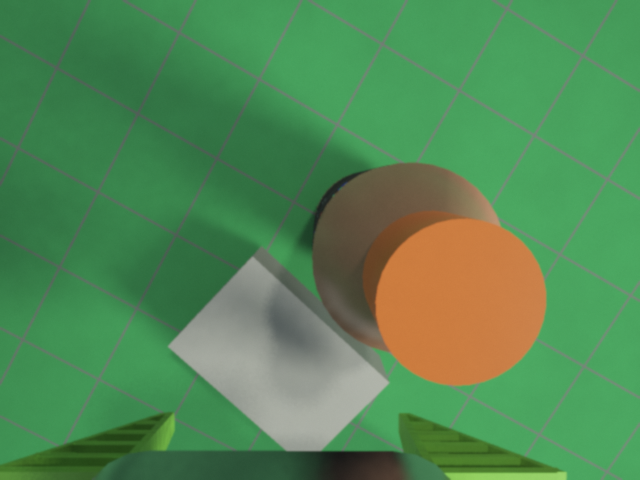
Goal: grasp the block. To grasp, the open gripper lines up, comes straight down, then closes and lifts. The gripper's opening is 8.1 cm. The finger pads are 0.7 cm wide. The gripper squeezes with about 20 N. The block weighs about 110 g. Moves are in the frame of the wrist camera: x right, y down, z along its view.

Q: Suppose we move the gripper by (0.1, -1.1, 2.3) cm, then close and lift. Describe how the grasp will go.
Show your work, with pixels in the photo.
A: Open fingertips: (194, 373) and (392, 374)
Their height above the table: 3.5 cm
Way in: clear.
Between the pads: nothing. They close 0.3 cm short of it.
Answer: The fingers miss it, and close on air.
